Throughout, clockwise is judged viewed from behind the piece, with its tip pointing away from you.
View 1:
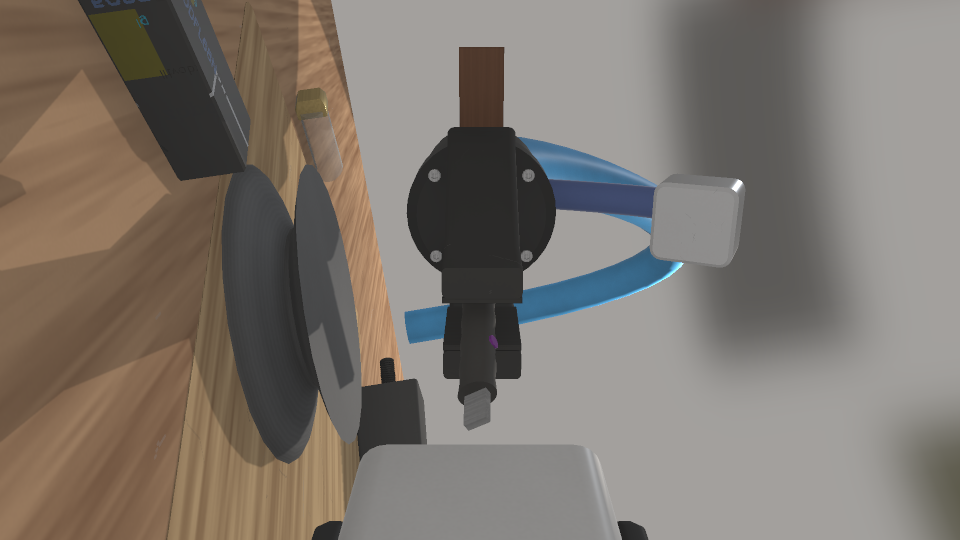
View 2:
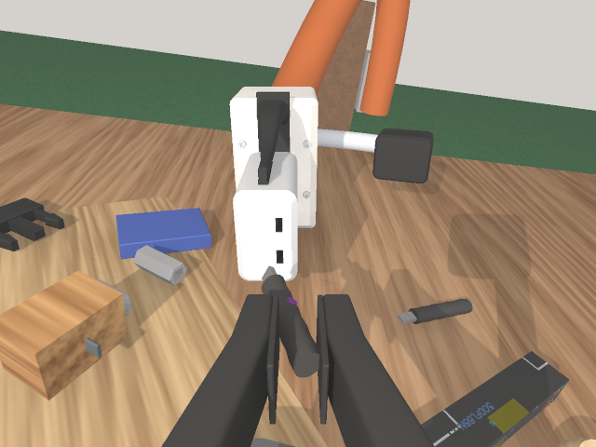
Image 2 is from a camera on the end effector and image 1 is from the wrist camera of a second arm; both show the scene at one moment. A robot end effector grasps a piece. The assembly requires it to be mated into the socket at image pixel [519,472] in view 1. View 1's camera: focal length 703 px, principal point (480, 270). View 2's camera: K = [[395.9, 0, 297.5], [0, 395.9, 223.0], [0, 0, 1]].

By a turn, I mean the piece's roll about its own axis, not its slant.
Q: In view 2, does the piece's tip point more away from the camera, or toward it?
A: away
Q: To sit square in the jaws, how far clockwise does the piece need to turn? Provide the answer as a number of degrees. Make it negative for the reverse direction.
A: -31.2
